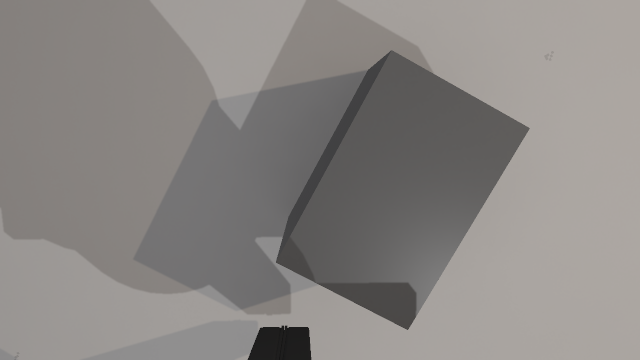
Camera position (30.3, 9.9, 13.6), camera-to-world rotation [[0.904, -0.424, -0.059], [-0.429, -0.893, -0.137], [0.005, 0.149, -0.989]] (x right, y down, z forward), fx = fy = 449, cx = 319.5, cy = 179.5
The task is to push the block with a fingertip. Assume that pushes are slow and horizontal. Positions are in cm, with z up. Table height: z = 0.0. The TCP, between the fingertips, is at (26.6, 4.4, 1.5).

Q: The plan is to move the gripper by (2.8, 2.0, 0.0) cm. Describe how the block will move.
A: It slides along with almost no turn.

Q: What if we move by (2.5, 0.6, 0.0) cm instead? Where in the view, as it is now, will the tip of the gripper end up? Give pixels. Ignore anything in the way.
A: (355, 289)
